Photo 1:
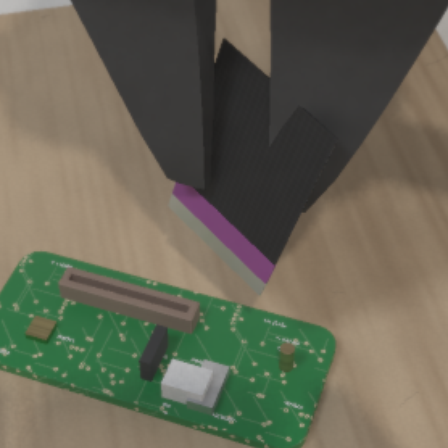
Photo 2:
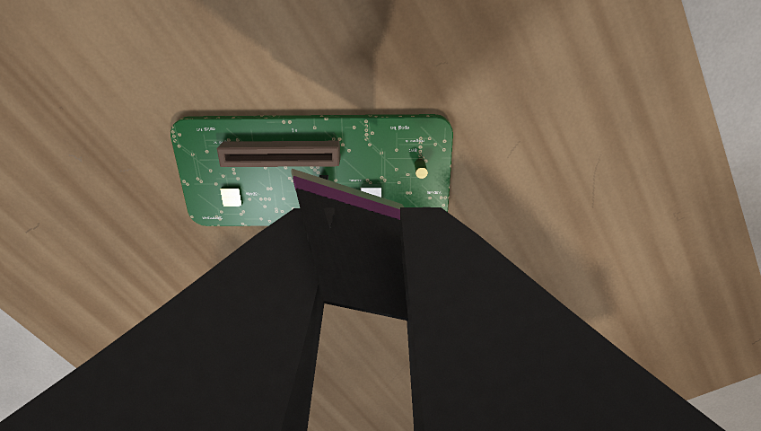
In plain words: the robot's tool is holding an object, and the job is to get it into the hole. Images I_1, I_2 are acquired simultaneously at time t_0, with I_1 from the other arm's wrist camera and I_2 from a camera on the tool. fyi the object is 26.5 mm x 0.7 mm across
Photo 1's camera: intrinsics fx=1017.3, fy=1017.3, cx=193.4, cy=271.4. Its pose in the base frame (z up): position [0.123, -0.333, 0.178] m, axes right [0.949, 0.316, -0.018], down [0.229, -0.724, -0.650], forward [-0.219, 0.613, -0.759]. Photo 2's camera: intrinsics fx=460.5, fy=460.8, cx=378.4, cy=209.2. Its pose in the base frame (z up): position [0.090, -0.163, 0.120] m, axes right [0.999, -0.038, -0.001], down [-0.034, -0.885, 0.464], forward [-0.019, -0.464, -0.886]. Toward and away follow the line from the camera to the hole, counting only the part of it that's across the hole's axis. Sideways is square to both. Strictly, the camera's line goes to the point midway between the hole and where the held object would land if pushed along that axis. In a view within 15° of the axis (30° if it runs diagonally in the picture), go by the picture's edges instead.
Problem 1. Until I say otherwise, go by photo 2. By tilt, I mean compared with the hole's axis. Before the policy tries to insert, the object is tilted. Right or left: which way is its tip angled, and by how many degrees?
Left, 13 degrees
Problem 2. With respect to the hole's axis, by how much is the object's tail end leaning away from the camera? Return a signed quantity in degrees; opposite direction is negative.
-6
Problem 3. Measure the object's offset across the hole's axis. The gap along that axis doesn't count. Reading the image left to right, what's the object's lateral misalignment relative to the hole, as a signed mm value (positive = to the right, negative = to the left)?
+18.0 mm
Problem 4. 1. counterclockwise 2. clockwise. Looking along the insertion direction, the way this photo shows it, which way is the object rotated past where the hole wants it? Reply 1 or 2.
2
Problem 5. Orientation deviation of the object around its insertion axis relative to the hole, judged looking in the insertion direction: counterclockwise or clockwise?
clockwise
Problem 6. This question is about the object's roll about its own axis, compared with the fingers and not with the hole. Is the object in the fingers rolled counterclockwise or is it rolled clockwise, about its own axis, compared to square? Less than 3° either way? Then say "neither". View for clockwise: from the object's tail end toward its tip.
clockwise
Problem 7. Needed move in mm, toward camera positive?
-7.7 mm
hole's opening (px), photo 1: (128, 291)
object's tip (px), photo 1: (213, 249)
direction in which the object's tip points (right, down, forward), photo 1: [-0.22, 0.57, 0.79]
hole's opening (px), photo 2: (278, 157)
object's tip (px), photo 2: (349, 188)
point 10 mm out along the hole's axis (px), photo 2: (270, 172)
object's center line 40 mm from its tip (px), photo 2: (404, 299)
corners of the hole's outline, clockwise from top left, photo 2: (224, 154), (331, 153), (332, 160), (225, 161)
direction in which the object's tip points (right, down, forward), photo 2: [-0.25, -0.44, 0.86]
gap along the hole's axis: 20.4 mm
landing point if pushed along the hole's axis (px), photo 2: (353, 154)
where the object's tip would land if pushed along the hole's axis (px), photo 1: (214, 313)
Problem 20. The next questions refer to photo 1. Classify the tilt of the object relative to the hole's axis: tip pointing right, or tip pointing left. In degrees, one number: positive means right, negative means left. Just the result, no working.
-14
